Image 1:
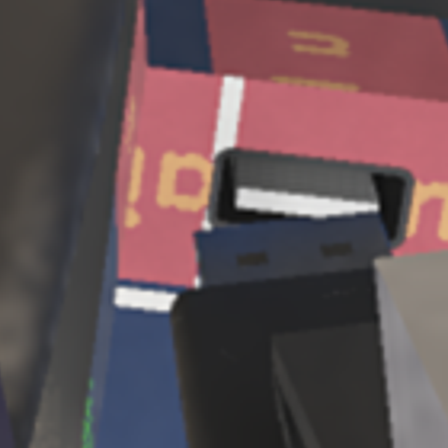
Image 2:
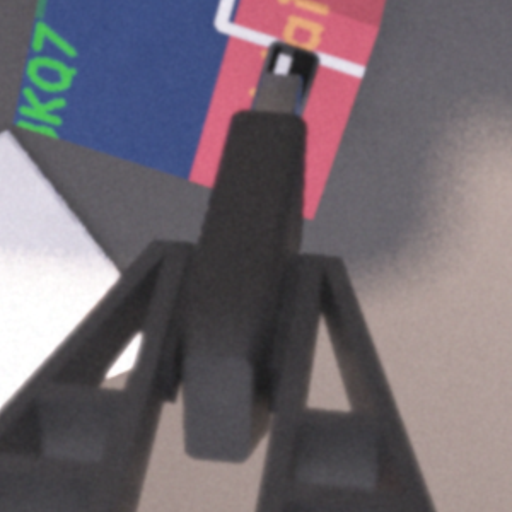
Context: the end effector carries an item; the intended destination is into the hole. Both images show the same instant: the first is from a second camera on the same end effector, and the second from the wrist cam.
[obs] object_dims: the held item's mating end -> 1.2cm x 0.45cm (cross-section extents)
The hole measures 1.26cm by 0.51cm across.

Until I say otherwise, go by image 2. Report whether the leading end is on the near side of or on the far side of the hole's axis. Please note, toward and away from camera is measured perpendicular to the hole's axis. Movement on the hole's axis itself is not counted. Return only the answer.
Near side
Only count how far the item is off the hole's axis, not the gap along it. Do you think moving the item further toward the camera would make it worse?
Yes
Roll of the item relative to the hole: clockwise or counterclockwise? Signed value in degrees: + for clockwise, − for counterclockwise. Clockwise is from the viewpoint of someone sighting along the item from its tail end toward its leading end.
-14
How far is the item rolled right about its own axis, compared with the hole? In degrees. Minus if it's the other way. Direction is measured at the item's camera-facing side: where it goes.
-14
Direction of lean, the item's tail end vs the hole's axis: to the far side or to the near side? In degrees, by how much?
Far side, 2°
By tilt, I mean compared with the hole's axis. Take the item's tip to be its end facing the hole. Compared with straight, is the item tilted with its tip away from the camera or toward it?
It's tilted with its tip toward the camera.
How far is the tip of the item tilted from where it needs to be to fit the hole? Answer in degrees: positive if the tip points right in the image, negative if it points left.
-3°
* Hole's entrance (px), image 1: (310, 198)
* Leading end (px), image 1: (287, 250)
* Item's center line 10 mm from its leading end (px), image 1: (306, 317)
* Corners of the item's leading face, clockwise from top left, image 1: (191, 228), (377, 207), (384, 272), (199, 292)
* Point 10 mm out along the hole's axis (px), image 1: (323, 265)
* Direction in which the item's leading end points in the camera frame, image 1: [0.05, -0.23, 0.97]
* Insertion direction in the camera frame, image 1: [0.08, -0.28, 0.96]
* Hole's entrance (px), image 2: (281, 96)
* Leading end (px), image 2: (280, 120)
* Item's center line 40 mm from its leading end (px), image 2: (232, 339)
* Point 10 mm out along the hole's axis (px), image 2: (268, 136)
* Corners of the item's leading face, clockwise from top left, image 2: (261, 70), (302, 74), (298, 167), (258, 164)
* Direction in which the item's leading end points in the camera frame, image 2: [0.07, -0.59, 0.81]
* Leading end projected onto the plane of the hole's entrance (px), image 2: (292, 81)
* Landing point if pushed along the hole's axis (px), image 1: (276, 185)
